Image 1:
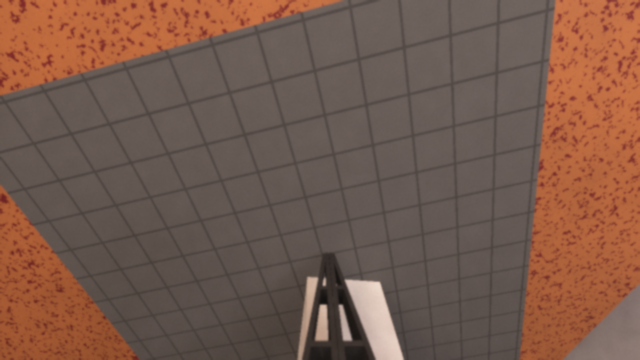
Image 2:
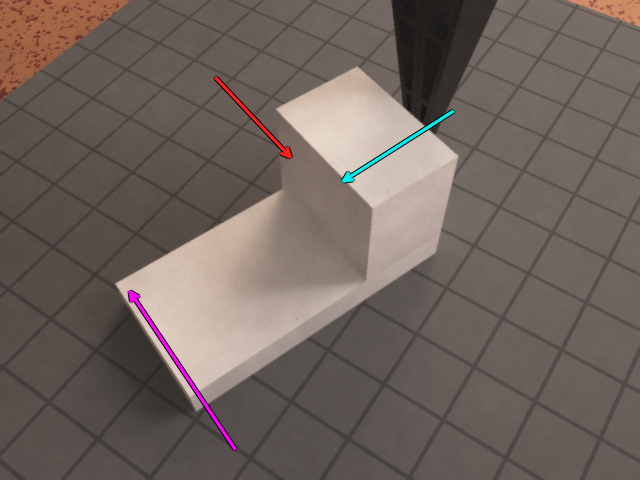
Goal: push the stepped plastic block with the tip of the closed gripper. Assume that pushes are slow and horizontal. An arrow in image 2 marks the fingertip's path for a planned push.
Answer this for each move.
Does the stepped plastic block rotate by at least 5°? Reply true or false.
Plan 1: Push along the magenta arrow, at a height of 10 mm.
true
